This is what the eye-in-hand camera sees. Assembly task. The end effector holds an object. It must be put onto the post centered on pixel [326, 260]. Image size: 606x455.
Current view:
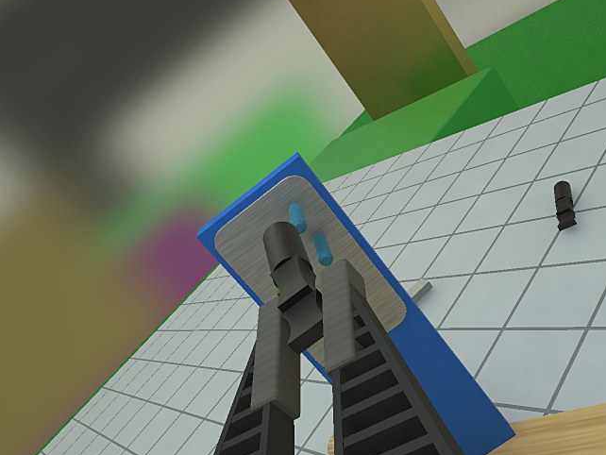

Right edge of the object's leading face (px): [299, 233]

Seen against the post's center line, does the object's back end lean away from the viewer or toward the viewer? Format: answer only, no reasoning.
Away
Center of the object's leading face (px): [281, 237]

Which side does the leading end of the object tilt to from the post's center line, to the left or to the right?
Left

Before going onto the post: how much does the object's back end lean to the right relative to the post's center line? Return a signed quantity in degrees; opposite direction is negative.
4.5

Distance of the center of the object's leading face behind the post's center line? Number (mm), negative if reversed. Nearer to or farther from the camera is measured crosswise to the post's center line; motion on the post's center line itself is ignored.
-19.1

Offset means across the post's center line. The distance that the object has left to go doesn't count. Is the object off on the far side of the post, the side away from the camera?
No
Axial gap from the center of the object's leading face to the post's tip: 23.3 mm
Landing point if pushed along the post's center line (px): [279, 217]
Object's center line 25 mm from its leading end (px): [293, 276]
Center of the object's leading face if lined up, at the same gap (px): [333, 284]
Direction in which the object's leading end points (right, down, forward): [-0.21, -0.48, 0.85]
